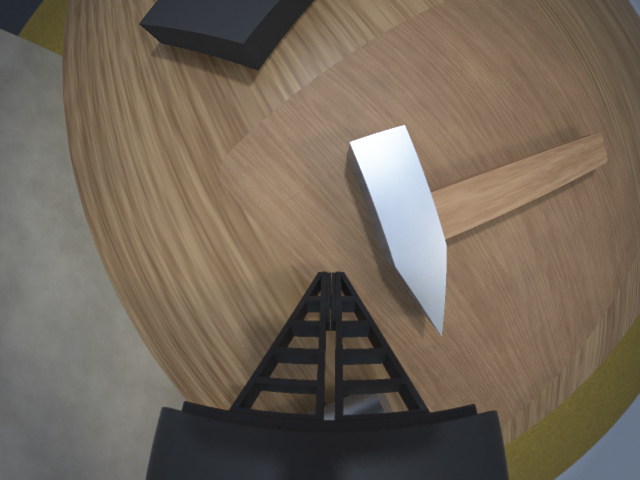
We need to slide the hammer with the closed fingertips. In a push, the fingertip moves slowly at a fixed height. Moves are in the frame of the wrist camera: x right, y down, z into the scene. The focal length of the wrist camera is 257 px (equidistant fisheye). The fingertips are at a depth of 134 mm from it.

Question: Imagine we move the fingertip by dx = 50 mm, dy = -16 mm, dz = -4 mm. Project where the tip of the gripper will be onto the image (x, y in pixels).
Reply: [423, 247]

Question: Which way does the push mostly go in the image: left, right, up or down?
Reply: right

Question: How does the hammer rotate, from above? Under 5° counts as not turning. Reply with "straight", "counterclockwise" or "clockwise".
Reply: counterclockwise

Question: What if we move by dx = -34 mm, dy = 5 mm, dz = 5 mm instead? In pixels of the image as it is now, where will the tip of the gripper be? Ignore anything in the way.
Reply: [268, 285]

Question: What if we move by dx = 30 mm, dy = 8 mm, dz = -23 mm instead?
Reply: [398, 301]

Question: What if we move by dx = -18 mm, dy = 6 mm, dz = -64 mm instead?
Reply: [277, 331]

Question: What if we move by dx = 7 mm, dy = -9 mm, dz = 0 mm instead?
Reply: [344, 260]
